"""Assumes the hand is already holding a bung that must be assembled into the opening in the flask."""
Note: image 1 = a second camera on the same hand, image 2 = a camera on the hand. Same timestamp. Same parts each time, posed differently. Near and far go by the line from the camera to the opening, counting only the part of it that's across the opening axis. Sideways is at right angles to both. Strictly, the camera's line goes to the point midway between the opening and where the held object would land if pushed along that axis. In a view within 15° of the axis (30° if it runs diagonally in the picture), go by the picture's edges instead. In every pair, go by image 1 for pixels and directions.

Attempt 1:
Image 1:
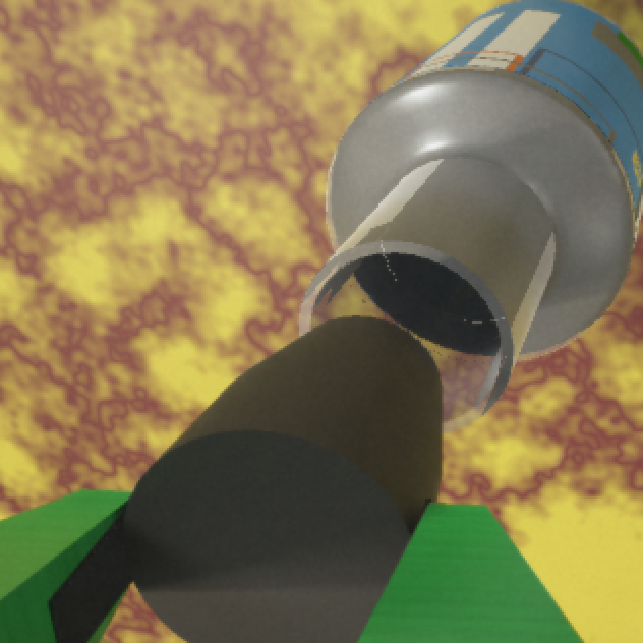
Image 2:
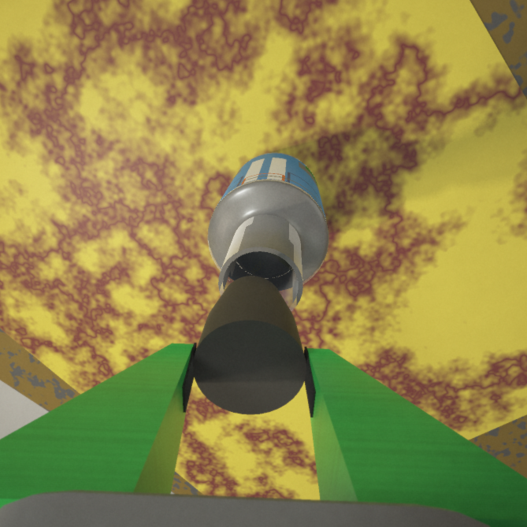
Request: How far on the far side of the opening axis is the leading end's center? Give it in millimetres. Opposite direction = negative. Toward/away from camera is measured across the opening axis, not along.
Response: +1.7

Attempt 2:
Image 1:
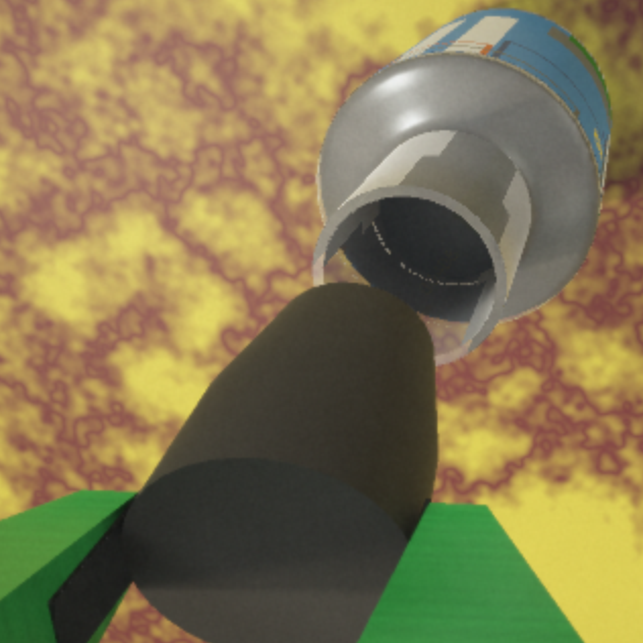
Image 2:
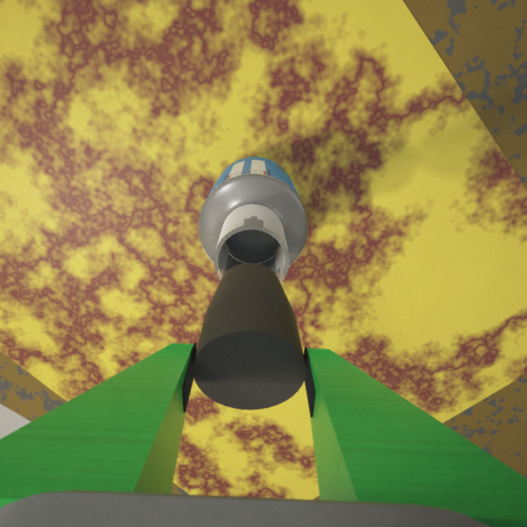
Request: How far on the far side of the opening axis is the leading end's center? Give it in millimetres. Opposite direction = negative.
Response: -2.4
